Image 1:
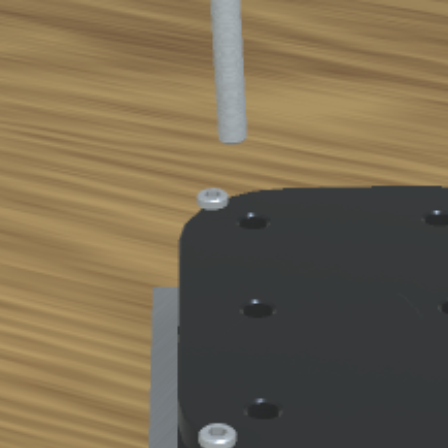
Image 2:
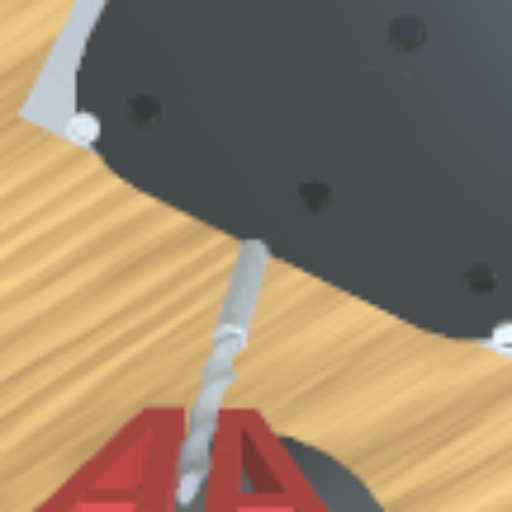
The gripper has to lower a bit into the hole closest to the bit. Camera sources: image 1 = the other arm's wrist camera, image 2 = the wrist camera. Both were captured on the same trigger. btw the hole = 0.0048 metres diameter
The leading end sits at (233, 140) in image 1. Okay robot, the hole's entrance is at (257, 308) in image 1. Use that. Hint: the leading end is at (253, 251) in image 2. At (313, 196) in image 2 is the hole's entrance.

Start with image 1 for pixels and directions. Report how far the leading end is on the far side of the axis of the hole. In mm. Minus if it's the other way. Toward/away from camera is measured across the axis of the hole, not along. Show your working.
Image 1: leading end at (233, 140), hole at (257, 308)
Image 2: leading end at (253, 251), hole at (313, 196)
Let g be the gap along the axis, d the offset away from image 1's camera, and s the offset to the right in image 1
s ≈ -4.4 mm
In image 1 it looks 24.4 mm out along the axis: 0.88 g + 0.47 d = 24.4
In image 2 it looks -8.8 mm across the axis (right is positive): -0.85 d + 0.53 s = -8.8
Solving: g = 23.7 mm, d = 7.6 mm
Answer: 7.6

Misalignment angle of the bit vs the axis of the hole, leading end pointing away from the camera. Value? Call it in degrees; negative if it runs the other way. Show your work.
If it were straight, the bit would be seen about 66° from end-on
It's seen about 69° from end-on
Its back end leans 69 - 66 = 3° away from the camera, so its leading end points toward the camera
Answer: -3

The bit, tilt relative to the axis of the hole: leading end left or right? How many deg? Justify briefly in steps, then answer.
Leading end at (233, 140)
10 mm back along its center line: (229, 73)
If it were straight, that would be at (234, 74)
The difference has a component of 5.5 px left
At about 6.94 px/mm, that's 5.5 / 6.94 = 0.8 mm
Its back end leans asin(0.8 / 10) = 5° that way, so its leading end points right
Answer: Right, 5 degrees

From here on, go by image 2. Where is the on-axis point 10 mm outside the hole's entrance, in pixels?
(314, 218)

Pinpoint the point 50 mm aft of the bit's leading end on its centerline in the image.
(205, 424)

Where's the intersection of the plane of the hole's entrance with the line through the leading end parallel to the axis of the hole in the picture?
(257, 197)

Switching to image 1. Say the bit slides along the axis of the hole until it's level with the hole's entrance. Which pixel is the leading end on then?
(229, 285)

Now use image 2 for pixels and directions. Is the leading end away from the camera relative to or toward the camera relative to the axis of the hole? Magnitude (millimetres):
Away, 0.3 mm
